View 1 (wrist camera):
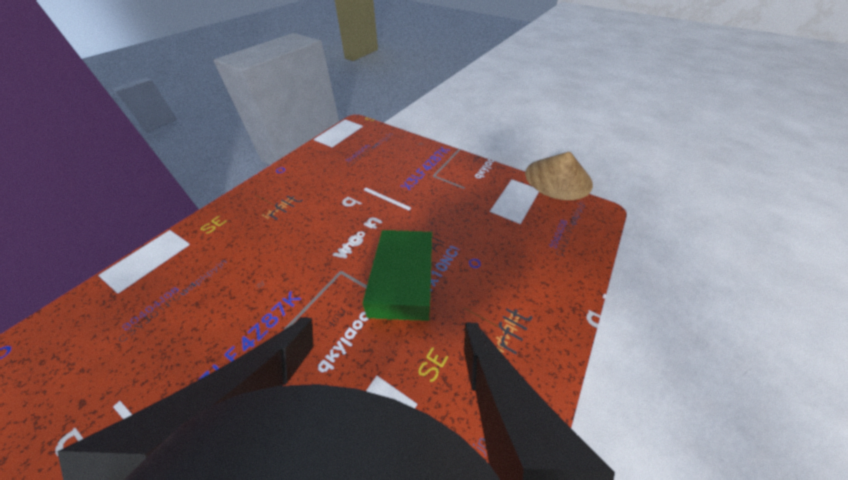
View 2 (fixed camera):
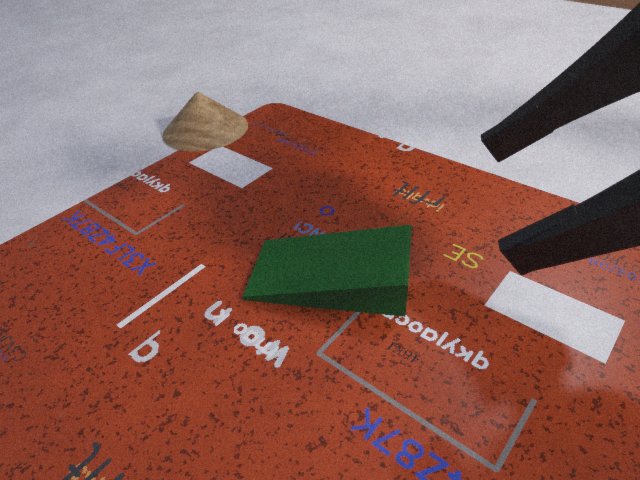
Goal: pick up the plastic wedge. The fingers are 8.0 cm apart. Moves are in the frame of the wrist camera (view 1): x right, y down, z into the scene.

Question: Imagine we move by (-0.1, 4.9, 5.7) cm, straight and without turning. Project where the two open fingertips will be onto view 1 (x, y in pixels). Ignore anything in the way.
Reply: (341, 375) and (452, 379)

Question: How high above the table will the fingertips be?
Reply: -1.3 cm

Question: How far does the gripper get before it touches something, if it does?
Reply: About 5.7 cm

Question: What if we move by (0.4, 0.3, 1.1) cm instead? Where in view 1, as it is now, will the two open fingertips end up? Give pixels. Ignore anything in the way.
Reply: (327, 331) and (468, 335)

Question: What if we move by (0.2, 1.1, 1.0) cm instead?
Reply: (324, 347) and (465, 351)

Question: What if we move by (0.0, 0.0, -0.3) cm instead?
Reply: (311, 334) and (465, 339)

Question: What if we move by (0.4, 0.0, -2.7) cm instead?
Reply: (299, 351) and (480, 357)

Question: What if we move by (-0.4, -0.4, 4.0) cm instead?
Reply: (329, 307) and (450, 311)

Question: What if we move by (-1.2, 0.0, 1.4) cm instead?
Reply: (301, 325) and (439, 329)

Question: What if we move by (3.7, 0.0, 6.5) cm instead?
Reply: (395, 305) and (502, 309)
